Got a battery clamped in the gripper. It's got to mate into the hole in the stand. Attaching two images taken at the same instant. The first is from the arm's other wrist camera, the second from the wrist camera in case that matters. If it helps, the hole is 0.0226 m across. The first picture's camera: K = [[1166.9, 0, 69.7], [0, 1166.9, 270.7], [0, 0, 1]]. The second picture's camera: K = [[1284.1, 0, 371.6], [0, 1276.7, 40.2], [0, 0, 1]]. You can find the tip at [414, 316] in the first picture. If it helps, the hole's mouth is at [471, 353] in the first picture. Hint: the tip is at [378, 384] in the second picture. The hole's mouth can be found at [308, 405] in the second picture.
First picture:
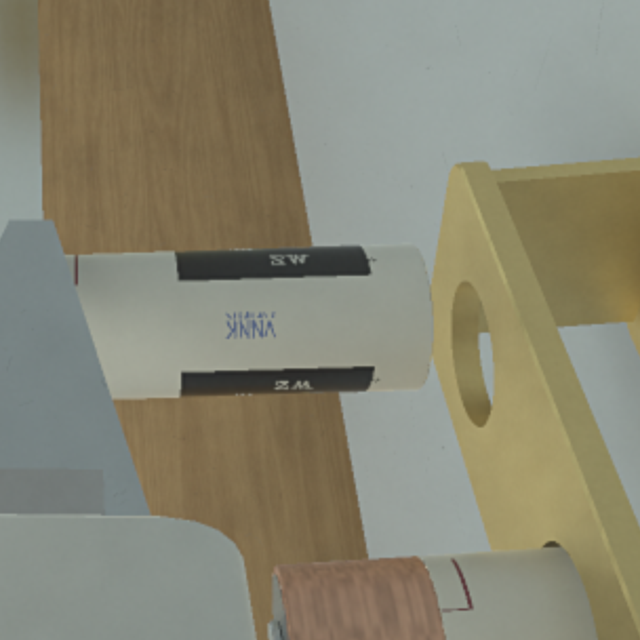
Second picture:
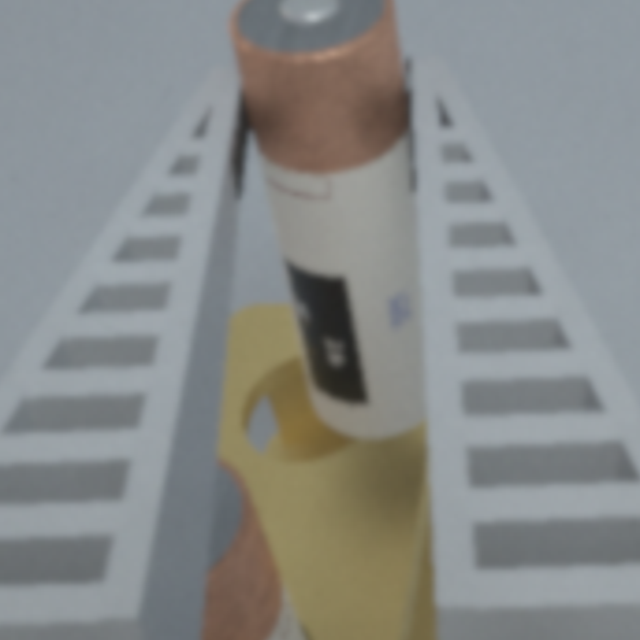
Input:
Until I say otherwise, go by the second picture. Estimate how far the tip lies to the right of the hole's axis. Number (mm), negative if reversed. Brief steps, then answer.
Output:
Tip at [378, 384], hole at [308, 405]
Gap along the axis ≈ 11.1 mm
Pushed straight in, it lands at [390, 430]
Its miss has a component of 71.5 px right
Scale that way ≈ 6.17 px/mm
Offset = 71.5 / 6.17 = 11.6 mm
Answer: 11.6
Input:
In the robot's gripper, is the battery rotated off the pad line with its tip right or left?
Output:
right
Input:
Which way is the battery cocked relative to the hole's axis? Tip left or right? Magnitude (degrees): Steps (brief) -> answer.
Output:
Tip at [378, 384]
50 mm back along its center line: [333, 134]
If it were straight, that would be at [312, 137]
The difference has a component of 20.8 px right
At about 7.48 px/mm, that's 20.8 / 7.48 = 2.8 mm
Its rear end leans asin(2.8 / 50) = 3° that way, so its tip points left
Answer: left, 3 deg
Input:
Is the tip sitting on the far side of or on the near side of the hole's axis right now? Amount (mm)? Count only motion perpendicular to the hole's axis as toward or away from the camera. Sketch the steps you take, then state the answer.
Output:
The second picture: tip at [378, 384], hole at [308, 405]
The first picture: tip at [414, 316], hole at [471, 353]
Let g be the gap along the axis, d the offset away from the second picture's camera, and s the offset to the right in the second picture
s ≈ 11.6 mm
In the second picture it looks -0.5 mm out along the axis: 0.67 g + 0.74 d - 0.03 s = -0.5
In the first picture it looks 7.1 mm out along the axis: 0.97 g + 0.23 d - 0.11 s = 7.1
Solving: g = 11.1 mm, d = -10.2 mm
Answer: near side, 10.2 mm
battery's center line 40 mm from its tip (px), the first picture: [134, 325]
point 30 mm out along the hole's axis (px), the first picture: [275, 368]
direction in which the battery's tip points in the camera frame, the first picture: [1.00, -0.03, -0.03]
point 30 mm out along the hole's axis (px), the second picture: [268, 277]
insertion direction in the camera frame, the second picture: [0.18, 0.82, 0.55]
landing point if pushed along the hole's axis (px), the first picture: [493, 310]
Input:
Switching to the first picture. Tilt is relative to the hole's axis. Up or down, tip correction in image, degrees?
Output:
Up 3°
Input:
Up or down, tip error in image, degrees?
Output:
Down 3°
